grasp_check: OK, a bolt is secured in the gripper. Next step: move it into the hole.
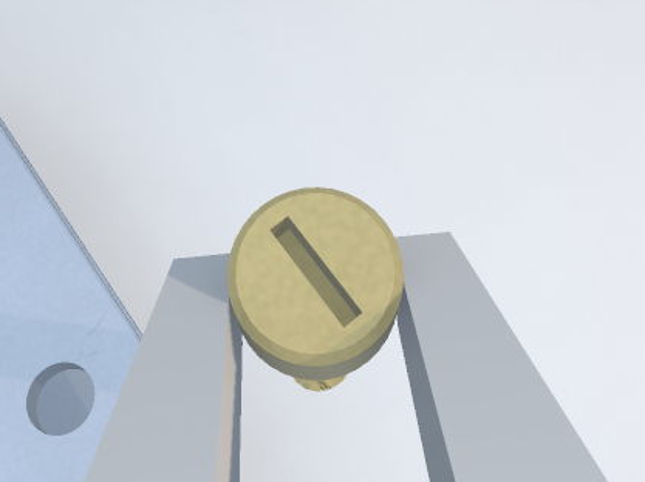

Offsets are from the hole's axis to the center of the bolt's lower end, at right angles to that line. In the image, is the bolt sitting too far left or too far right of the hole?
Right

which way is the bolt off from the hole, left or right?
right

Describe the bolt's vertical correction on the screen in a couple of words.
Move it down
